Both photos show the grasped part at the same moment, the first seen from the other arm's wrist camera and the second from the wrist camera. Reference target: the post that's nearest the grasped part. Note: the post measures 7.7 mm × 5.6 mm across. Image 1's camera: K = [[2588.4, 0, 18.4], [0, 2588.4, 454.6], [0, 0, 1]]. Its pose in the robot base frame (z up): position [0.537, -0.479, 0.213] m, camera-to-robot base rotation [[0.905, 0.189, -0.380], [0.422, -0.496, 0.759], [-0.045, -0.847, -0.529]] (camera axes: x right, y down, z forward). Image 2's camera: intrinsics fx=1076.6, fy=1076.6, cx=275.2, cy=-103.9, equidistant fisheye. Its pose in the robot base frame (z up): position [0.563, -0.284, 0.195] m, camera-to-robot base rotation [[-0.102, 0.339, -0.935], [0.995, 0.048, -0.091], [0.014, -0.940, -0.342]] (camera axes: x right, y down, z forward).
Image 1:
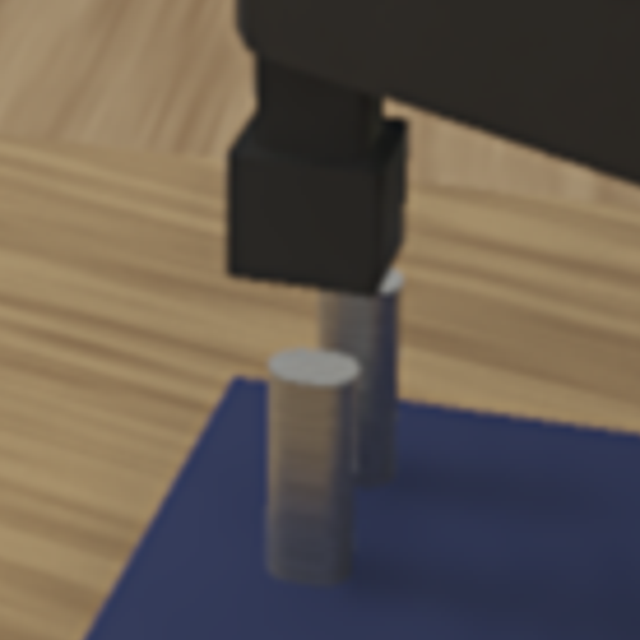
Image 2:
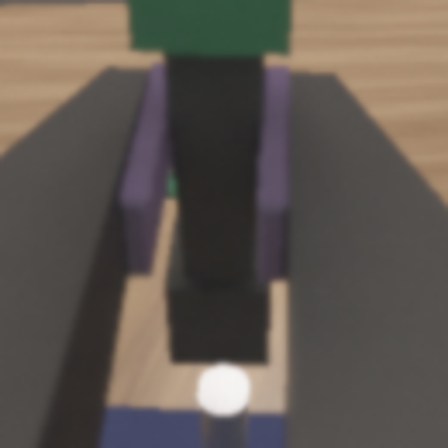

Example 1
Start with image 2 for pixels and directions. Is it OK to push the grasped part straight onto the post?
Yes. It's lined up and straight, so guide it straight on.
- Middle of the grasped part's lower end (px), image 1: (315, 260)
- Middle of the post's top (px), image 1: (313, 366)
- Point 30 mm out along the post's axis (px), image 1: (319, 38)
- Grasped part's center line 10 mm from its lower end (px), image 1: (319, 151)
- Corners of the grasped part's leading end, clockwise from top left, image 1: (257, 221), (406, 241), (376, 301), (222, 279)
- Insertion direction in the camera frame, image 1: [0.04, 0.85, 0.53]
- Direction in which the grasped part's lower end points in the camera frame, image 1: [0.03, 0.84, 0.53]
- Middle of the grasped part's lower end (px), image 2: (222, 327)
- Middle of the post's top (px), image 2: (223, 390)
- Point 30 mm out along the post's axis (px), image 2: (219, 184)
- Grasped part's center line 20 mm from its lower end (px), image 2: (219, 184)
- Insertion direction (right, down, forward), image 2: [-0.01, 0.94, 0.34]
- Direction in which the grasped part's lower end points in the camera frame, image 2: [-0.01, 0.94, 0.35]
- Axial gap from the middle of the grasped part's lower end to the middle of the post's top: 10.2 mm
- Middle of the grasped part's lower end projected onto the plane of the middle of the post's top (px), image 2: (223, 389)
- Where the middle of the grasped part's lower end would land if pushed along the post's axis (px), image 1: (313, 366)
